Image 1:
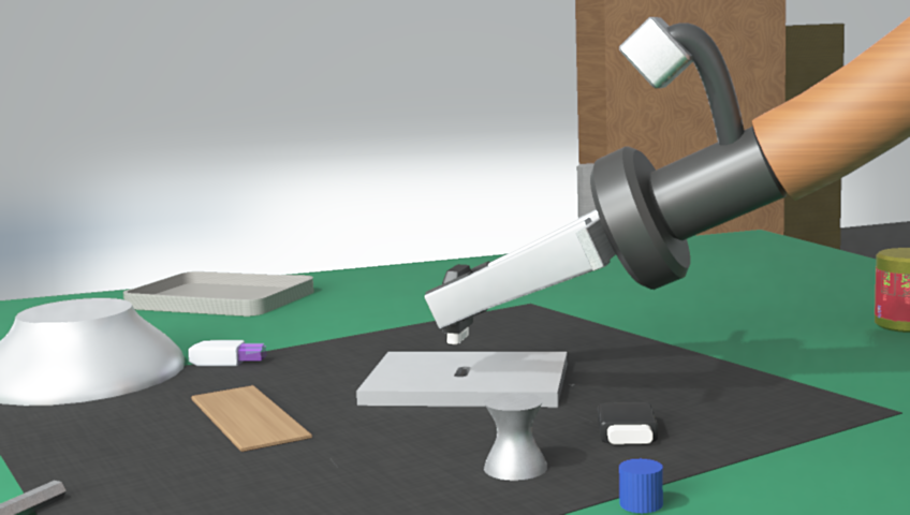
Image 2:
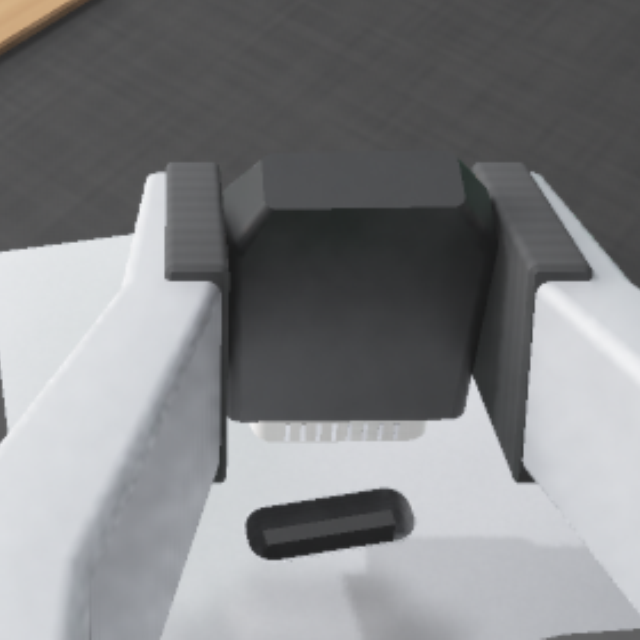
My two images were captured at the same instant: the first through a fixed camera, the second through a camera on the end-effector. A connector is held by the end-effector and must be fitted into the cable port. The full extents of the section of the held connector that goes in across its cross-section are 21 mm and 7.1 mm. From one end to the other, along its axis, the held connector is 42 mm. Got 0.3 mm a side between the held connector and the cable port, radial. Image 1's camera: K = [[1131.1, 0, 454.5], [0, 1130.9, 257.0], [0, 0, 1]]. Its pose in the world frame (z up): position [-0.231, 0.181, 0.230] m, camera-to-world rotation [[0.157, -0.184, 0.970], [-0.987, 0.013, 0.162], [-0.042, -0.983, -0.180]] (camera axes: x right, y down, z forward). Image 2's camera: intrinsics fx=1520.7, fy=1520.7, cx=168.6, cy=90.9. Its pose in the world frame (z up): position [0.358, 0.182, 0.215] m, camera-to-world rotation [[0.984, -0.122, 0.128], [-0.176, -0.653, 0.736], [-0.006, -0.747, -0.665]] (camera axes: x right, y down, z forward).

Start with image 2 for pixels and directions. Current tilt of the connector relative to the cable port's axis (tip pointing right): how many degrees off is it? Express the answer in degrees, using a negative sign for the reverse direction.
0.3
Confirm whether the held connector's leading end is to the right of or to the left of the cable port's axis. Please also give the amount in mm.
0.5 mm left
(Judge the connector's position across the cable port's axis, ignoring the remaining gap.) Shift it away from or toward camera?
Toward
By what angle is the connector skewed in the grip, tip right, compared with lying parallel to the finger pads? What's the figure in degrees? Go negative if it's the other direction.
1.2
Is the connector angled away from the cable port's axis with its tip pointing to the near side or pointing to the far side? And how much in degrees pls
3.0° to the far side
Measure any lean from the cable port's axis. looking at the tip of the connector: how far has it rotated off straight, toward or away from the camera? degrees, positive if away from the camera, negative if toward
+3.0°
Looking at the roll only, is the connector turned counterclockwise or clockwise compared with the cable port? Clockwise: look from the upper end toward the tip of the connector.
Clockwise
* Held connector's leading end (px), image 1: [457, 338]
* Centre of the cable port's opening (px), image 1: [462, 371]
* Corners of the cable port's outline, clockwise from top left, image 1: [458, 366], [471, 366], [466, 377], [453, 377]
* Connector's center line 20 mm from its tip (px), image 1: [458, 305]
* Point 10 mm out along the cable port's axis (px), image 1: [461, 355]
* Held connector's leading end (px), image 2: [338, 416]
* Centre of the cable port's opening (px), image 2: [330, 523]
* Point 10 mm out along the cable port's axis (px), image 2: [335, 478]
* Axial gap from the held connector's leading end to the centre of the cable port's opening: 19.7 mm
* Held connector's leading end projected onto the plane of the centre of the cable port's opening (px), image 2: [327, 510]
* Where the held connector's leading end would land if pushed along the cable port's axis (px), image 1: [459, 371]
